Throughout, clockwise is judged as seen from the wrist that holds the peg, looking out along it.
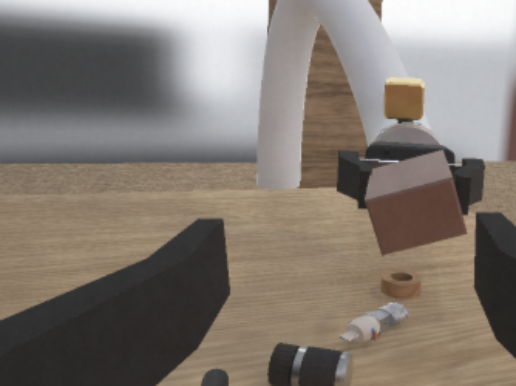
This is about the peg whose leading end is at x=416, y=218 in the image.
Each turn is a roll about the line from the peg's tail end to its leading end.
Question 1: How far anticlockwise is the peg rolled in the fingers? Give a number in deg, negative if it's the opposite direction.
-19

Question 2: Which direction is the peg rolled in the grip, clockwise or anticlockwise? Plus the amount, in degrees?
19° clockwise
